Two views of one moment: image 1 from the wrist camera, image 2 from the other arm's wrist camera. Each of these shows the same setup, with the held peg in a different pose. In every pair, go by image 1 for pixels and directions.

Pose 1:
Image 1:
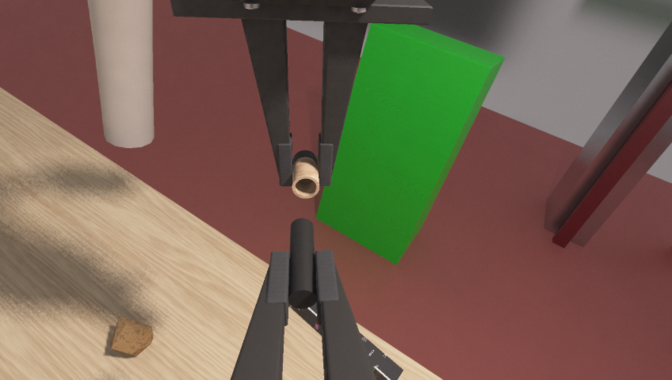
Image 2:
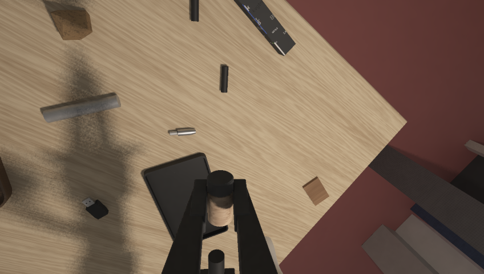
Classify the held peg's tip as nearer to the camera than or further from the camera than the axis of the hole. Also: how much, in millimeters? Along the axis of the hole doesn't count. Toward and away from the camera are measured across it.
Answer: 0 mm
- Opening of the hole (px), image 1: (305, 187)
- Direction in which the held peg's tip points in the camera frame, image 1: [-0.08, -0.57, 0.81]

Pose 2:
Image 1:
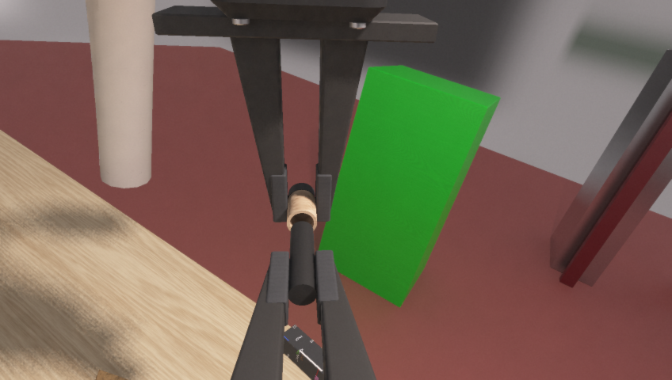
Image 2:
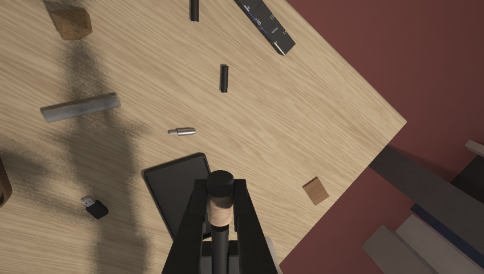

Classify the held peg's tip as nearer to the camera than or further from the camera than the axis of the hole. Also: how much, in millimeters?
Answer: 0 mm
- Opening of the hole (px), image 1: (301, 223)
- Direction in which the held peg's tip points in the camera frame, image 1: [-0.09, -0.48, 0.87]
